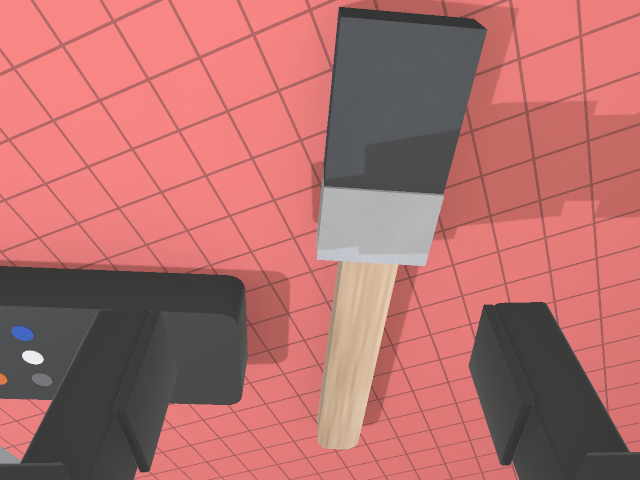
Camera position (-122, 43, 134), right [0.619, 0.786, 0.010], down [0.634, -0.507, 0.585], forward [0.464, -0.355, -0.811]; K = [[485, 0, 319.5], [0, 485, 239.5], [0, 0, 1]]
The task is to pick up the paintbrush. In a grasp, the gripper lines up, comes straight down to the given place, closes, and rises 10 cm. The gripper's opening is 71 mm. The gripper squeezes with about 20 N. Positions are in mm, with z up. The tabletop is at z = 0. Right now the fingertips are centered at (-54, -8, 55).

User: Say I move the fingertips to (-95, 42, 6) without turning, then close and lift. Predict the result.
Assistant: It's held firmly, and lifts cleanly.

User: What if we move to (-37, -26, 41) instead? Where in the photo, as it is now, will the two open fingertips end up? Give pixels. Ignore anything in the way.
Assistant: (184, 364) and (432, 359)

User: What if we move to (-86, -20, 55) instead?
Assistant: (17, 286) and (352, 280)

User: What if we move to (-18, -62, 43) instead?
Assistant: (151, 444) and (369, 440)
